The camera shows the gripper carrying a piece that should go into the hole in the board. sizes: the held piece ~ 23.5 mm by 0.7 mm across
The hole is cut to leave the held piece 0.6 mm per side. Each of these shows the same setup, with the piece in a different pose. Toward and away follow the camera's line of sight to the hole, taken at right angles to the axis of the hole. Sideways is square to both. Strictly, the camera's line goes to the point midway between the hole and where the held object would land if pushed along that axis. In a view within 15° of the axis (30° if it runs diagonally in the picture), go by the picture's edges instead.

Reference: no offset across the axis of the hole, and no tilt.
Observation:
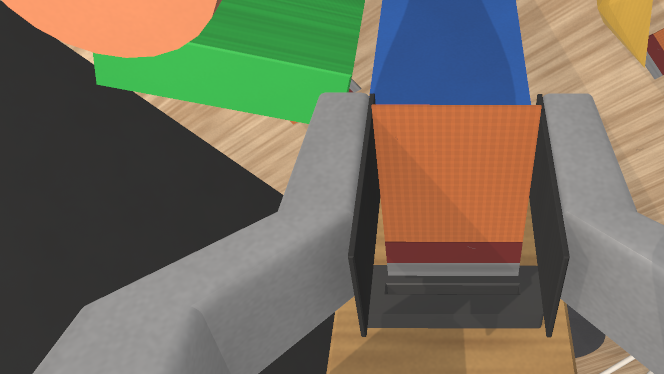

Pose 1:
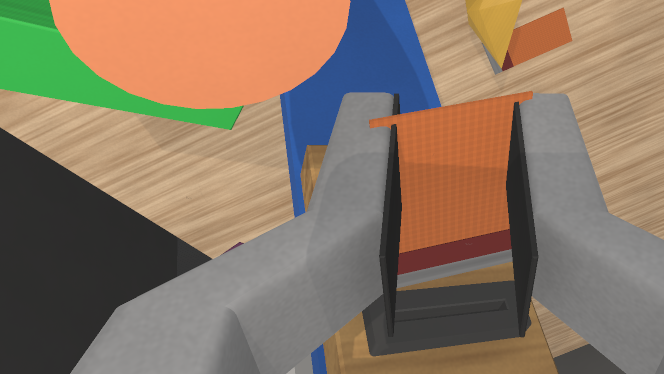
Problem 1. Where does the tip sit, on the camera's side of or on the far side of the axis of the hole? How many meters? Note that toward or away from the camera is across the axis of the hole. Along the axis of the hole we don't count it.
0.0034 m to the camera's side

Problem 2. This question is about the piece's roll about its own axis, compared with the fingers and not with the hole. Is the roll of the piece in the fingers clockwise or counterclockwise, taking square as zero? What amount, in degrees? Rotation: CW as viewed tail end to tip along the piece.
15° counterclockwise

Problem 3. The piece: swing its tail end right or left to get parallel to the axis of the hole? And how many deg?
16° right

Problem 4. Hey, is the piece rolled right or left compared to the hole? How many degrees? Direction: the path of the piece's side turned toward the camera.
0°

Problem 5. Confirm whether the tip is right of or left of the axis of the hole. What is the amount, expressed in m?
0.0036 m left

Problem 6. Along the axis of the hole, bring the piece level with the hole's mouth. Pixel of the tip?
(428, 312)

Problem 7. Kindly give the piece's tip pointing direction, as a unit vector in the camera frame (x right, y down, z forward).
[0.00, 0.74, 0.67]

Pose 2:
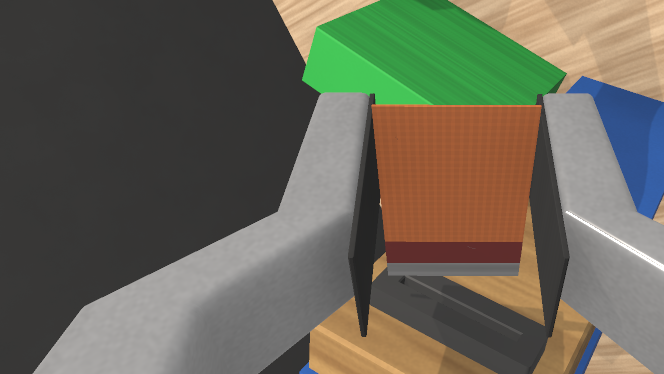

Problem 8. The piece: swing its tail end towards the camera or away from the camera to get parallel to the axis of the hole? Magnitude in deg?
14° away

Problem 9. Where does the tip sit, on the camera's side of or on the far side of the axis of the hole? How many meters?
0.0003 m to the far side

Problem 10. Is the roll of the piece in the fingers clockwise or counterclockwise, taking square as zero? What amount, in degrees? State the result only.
0°

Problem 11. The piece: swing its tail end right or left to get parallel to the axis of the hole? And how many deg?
5° right

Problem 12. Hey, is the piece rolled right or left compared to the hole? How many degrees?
30° right

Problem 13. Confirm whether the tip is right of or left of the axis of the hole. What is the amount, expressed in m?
0.0020 m left

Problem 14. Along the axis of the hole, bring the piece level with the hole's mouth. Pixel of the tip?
(448, 303)

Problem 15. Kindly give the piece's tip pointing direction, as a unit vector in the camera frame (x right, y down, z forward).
[0.00, 0.74, 0.67]

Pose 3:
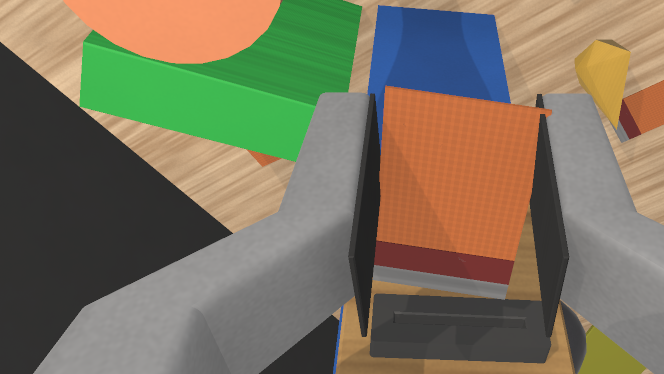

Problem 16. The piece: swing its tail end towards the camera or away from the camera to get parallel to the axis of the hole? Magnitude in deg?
1° towards

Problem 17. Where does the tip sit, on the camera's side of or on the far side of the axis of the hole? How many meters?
0.0018 m to the camera's side

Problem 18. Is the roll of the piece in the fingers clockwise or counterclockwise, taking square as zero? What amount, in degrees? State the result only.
6° clockwise

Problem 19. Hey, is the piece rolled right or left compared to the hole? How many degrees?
7° left

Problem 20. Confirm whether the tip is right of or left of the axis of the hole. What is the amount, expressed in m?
0.0050 m left

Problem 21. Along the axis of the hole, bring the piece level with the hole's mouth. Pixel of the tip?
(433, 323)

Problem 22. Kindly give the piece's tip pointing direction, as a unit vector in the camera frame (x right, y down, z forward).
[-0.11, 0.81, 0.58]

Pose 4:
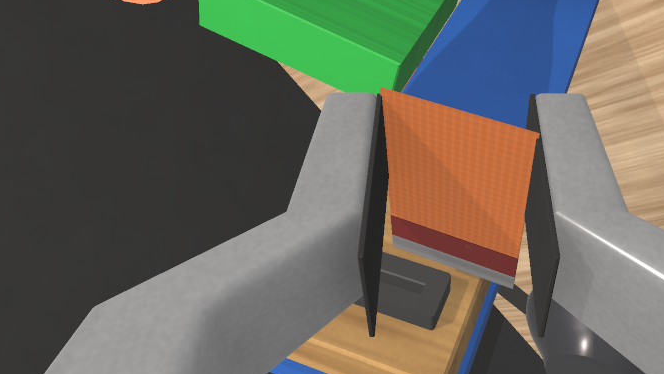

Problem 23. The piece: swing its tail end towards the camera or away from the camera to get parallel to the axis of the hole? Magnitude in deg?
4° away

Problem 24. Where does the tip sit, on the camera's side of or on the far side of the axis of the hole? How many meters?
0.0076 m to the camera's side

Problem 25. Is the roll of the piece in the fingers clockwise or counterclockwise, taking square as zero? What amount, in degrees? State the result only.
22° clockwise

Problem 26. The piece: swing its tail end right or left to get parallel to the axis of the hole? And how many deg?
0°

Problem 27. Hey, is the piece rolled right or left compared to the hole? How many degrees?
1° left

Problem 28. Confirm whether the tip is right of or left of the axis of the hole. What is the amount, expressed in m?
0.0165 m right

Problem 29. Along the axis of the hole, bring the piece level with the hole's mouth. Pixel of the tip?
(451, 296)

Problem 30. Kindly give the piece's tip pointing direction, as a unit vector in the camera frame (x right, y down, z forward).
[-0.01, 0.70, 0.72]

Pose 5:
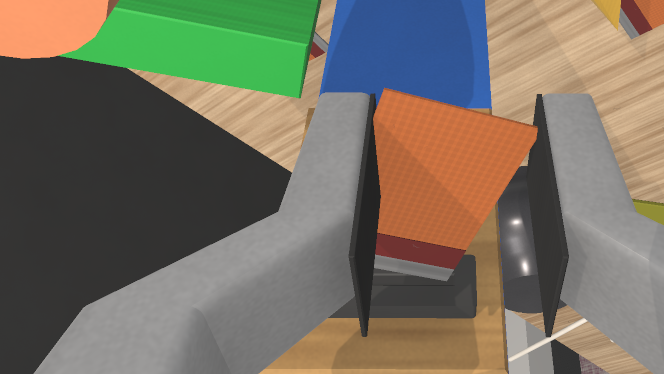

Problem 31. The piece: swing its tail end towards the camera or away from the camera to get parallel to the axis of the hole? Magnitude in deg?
1° towards

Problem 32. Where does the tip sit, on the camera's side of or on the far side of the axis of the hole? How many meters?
0.0002 m to the camera's side

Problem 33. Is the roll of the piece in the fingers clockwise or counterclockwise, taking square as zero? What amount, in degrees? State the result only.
1° counterclockwise

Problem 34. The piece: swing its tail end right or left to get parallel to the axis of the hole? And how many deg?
20° left

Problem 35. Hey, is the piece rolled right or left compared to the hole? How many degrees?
0°

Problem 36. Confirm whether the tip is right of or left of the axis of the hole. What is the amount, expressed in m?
0.0000 m

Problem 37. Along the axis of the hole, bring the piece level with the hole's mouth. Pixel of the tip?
(386, 280)

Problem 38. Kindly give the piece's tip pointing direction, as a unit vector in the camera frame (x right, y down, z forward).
[-0.33, 0.70, 0.63]

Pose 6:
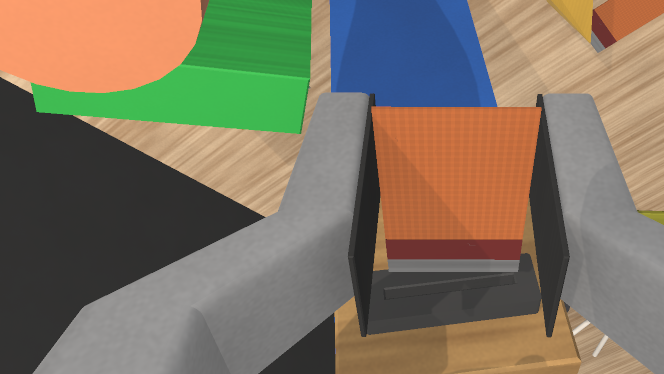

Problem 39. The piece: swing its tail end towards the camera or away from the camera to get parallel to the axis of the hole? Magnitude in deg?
0°

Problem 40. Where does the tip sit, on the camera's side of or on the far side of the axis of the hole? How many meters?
0.0003 m to the camera's side

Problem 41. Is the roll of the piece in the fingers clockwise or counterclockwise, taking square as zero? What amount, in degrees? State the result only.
0°

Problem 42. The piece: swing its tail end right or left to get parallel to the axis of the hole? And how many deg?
0°

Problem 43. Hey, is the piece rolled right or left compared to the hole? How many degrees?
8° left

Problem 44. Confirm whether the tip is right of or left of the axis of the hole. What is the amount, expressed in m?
0.0004 m right

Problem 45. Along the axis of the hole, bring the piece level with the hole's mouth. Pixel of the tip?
(452, 287)

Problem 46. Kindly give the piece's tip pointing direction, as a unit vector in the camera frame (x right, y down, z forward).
[0.00, 0.72, 0.69]

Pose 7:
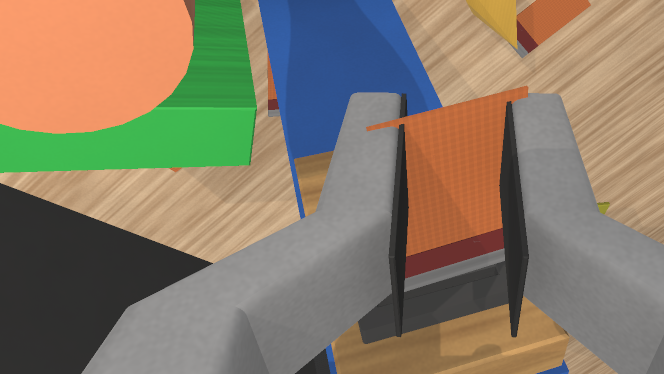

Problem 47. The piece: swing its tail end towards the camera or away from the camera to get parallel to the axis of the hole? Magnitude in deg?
1° away

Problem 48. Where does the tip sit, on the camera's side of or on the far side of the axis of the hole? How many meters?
0.0039 m to the camera's side

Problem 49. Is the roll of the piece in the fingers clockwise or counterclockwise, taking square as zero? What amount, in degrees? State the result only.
18° counterclockwise

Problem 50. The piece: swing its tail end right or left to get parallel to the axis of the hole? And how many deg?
4° right

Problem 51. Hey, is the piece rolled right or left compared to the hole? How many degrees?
0°

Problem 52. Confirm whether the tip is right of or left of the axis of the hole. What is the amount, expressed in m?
0.0041 m right

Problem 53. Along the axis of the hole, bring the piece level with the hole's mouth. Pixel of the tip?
(459, 303)

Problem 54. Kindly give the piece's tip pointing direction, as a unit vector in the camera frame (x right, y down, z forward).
[0.06, 0.73, 0.68]
